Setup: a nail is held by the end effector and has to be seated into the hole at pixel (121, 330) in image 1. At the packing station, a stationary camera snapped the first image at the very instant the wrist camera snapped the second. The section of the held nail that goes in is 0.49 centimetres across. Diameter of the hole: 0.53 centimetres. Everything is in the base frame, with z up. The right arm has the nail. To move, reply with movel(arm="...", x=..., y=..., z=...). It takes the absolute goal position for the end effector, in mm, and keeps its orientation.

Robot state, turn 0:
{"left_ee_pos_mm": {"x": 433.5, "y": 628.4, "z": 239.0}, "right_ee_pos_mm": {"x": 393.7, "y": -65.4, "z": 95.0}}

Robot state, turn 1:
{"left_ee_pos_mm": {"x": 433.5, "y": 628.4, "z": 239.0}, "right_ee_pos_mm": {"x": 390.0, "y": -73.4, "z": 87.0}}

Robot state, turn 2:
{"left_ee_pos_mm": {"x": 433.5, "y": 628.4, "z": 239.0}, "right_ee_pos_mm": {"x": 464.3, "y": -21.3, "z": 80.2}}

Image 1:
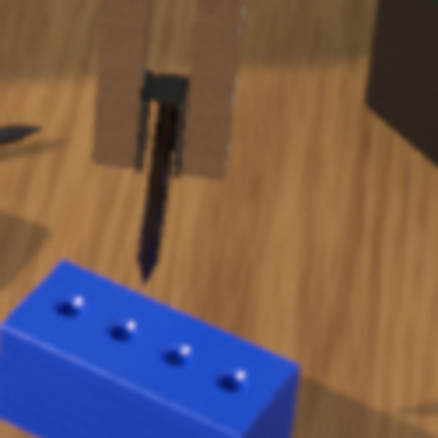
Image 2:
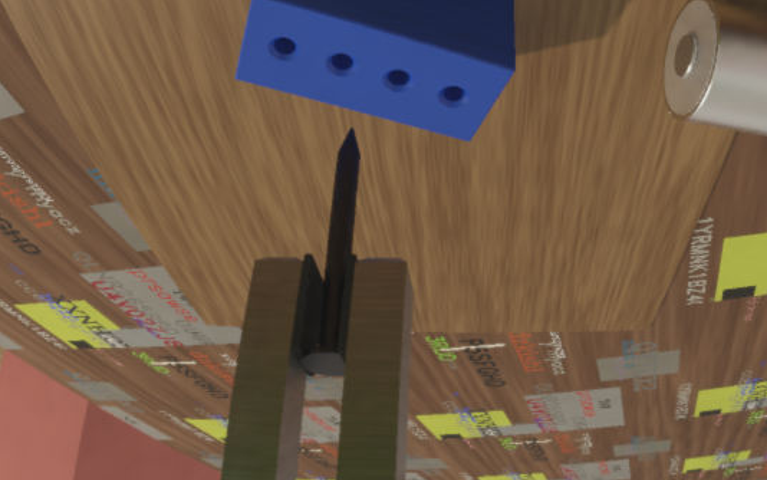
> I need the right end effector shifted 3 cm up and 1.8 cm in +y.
movel(arm="right", x=464.3, y=-3.3, z=110.2)
